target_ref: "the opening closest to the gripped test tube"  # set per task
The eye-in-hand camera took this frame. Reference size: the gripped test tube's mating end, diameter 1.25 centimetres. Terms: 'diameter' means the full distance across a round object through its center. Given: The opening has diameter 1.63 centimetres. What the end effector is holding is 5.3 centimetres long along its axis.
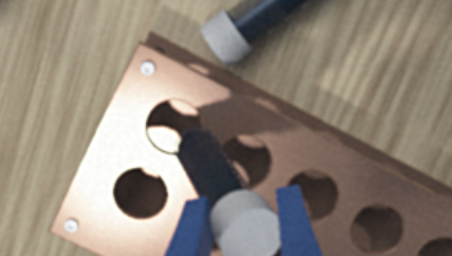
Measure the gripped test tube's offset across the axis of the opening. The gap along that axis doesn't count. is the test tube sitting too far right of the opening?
yes
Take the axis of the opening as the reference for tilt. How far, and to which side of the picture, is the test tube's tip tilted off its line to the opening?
20° to the left
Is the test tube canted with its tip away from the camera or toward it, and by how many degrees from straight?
Tip toward the camera, 2°
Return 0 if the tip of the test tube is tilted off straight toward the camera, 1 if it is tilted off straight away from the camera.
0
